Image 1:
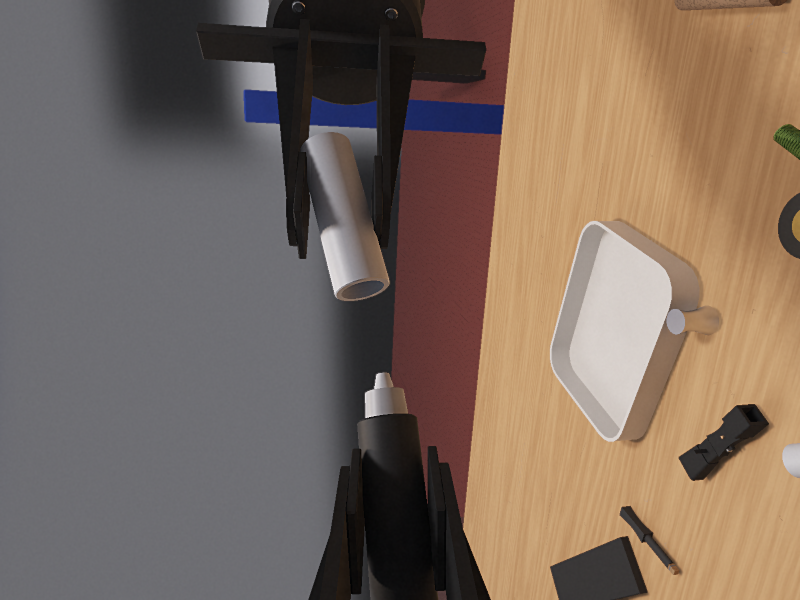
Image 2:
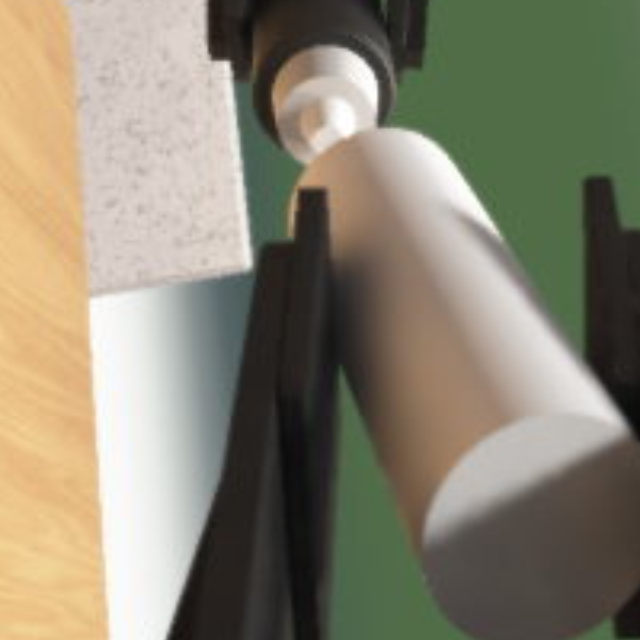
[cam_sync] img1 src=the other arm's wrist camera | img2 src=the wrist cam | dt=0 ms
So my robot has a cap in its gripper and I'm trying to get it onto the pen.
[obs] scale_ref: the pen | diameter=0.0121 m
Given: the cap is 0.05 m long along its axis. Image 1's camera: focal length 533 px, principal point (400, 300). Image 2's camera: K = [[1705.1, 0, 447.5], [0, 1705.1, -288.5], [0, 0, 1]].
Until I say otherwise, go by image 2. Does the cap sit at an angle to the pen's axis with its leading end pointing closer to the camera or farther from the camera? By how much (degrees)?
farther, 1°
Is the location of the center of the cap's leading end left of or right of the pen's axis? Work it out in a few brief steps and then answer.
Leading end at (375, 211), pen at (328, 141)
Gap along the axis ≈ 24.8 mm
Pushed straight on, it lands at (362, 105)
Its miss has a component of 37.3 px right
Scale that way ≈ 9.3 px/mm
Offset = 37.3 / 9.3 = 4.0 mm
So: right
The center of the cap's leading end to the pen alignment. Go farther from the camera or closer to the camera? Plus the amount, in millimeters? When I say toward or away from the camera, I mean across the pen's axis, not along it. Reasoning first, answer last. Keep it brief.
Image 2: leading end at (375, 211), pen at (328, 141)
Image 1: leading end at (362, 290), pen at (382, 374)
Let g be the gap along the axis, d the offset away from image 2's camera, and s the offset to the right in image 2
s ≈ 4.0 mm
In image 2 it looks 6.7 mm out along the axis: 0.41 g + 0.91 d - 0.02 s = 6.7
In image 1 it looks 25.1 mm out along the axis: 0.97 g - 0.24 d + 0.03 s = 25.1
Solving: g = 24.8 mm, d = -3.7 mm
So: farther, 3.7 mm
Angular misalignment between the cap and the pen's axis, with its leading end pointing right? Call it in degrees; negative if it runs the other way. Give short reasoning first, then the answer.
Leading end at (375, 211)
50 mm back along its center line: (543, 527)
If it were straight, that would be at (421, 566)
The difference has a component of 125.0 px right
At about 15.33 px/mm, that's 125.0 / 15.33 = 8.2 mm
Its rear end leans asin(8.2 / 50) = 9° that way, so its leading end points left
So: -9
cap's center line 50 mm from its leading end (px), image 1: (325, 150)
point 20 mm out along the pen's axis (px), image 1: (376, 309)
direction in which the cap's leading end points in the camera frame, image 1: [0.26, 0.91, -0.31]
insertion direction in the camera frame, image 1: [0.11, 0.92, -0.37]
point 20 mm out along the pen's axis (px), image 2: (335, 228)
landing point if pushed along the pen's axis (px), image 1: (370, 371)
